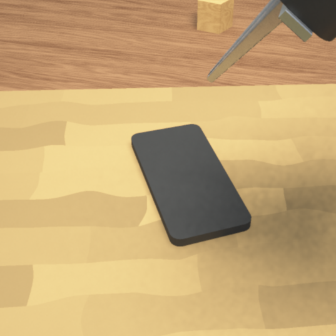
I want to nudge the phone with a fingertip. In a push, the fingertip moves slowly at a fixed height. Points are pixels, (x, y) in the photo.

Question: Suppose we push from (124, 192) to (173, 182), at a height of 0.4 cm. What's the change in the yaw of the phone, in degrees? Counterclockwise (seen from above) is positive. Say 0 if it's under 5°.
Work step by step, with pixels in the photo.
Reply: In the photo, it goes mostly right.
The center of mass is at (186, 178).
The push's line passes through the center of mass.
Pushing right, through the center of mass, slides it with almost no turn.
Answer: 0
